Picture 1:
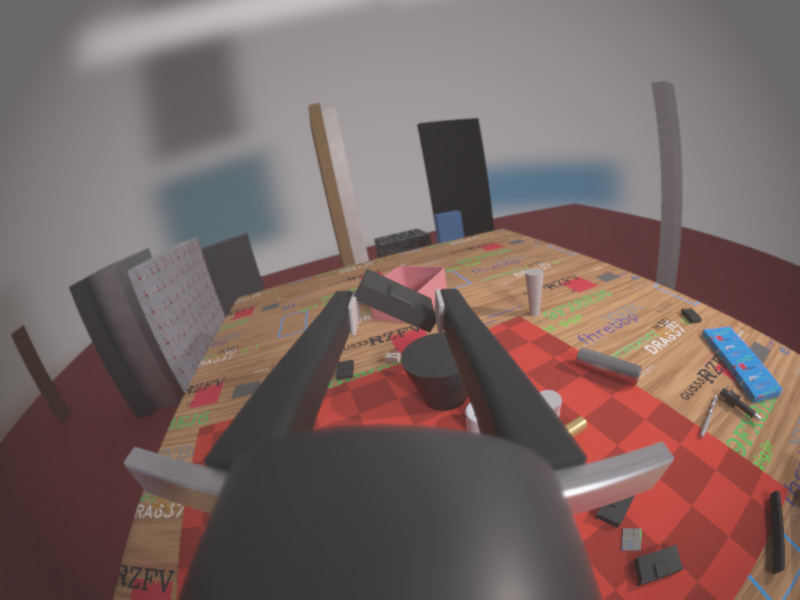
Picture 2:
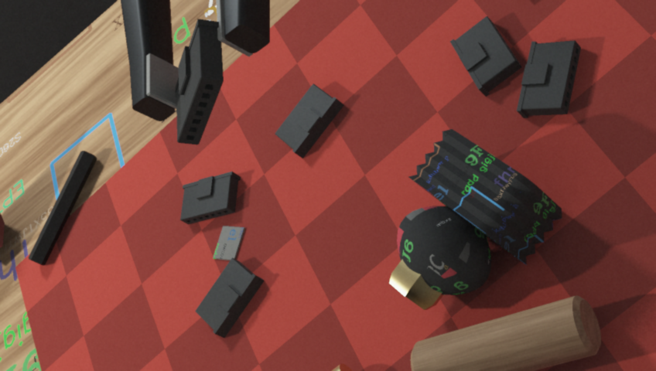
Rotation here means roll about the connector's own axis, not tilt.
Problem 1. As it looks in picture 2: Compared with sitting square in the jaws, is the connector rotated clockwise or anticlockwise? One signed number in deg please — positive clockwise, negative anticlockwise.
-28
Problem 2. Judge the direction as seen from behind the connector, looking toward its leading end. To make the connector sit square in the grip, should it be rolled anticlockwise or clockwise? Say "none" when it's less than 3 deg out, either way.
Anticlockwise
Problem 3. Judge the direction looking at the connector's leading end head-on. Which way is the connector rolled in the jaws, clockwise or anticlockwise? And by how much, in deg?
Anticlockwise, 28 deg
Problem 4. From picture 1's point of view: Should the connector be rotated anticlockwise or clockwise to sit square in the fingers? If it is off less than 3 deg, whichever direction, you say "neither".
Anticlockwise
